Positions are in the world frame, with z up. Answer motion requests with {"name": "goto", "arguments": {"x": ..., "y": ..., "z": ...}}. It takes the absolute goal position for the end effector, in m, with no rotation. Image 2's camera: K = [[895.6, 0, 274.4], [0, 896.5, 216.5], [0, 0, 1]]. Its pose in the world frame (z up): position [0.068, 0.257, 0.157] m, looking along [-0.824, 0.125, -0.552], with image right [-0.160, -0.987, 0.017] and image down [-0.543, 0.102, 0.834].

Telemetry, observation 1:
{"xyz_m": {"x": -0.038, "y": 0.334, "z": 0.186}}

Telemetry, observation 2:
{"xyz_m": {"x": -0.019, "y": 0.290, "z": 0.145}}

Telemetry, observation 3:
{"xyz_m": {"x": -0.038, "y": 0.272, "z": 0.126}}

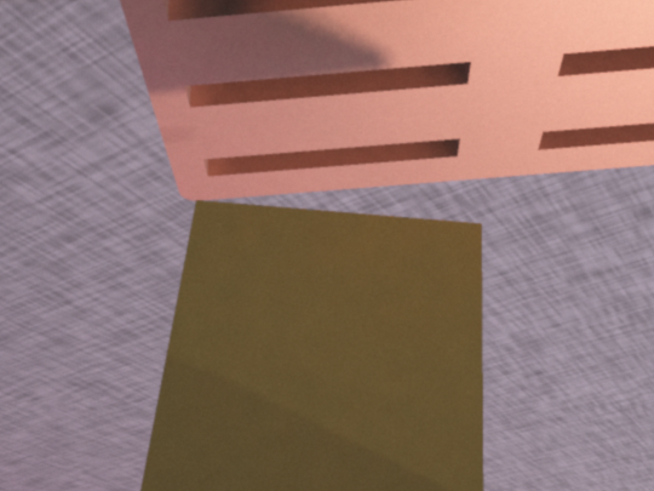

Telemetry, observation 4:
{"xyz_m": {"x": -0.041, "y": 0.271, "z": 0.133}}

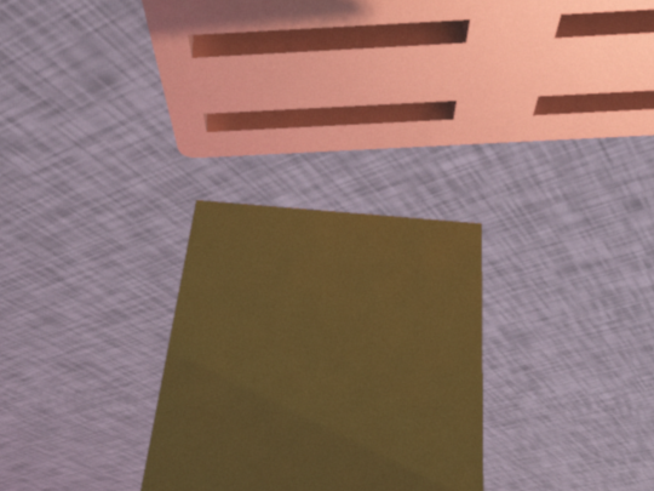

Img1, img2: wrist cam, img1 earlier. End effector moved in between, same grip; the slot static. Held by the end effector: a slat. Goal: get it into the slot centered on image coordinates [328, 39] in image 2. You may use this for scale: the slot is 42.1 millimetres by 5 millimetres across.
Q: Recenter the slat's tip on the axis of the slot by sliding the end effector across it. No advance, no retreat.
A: {"name": "goto", "arguments": {"x": -0.032, "y": 0.270, "z": 0.133}}

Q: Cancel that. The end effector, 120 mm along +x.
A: {"name": "goto", "arguments": {"x": 0.079, "y": 0.271, "z": 0.133}}
